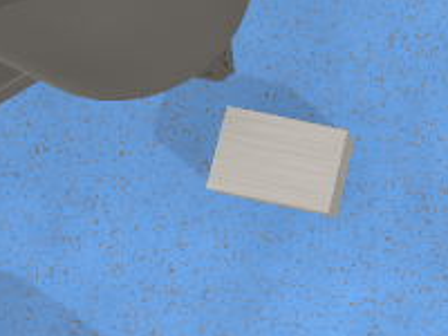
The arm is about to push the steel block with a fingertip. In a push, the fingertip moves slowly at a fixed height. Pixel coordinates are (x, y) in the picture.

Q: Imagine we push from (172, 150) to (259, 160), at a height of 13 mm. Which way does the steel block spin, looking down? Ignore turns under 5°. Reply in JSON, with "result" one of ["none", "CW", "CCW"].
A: {"result": "none"}
